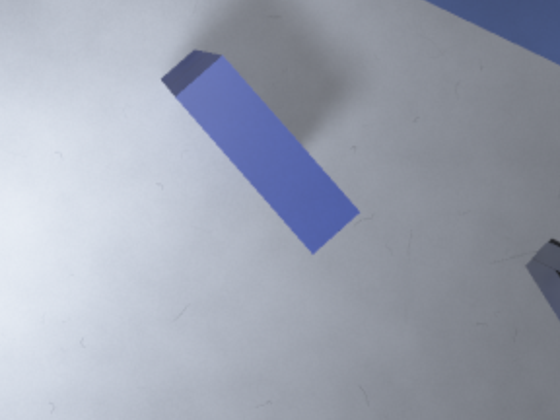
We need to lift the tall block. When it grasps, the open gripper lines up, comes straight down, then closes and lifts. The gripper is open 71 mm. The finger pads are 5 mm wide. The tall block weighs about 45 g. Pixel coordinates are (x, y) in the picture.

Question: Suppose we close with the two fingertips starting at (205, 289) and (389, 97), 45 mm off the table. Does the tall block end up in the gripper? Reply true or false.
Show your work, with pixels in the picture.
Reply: Way in: clear.
The fingers overlap it by 23 mm from their tips.
Width at the pads: 14 mm
Once gripped, the pads press on it head-on.
Weight: about 45 g
Center of mass: (243, 134), 19 mm horizontally from the middle of where it's gripped
The pads can hold that.
Answer: true
